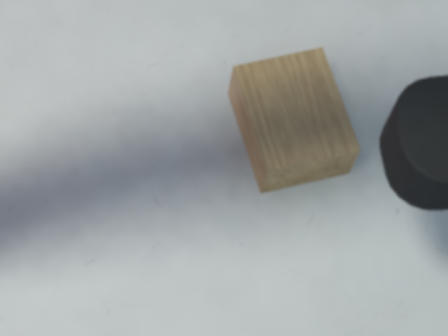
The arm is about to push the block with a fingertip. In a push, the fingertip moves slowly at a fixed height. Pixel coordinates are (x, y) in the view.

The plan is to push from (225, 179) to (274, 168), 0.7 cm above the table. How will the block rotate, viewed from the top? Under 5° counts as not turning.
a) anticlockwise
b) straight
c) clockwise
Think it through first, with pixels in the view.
In the view, it goes mostly right.
The center of mass is at (291, 120). Projected to the push's height, it's at (289, 126).
The push's line passes below the center of mass.
Pushing right, below the center of mass, turns it counterclockwise.
Answer: a
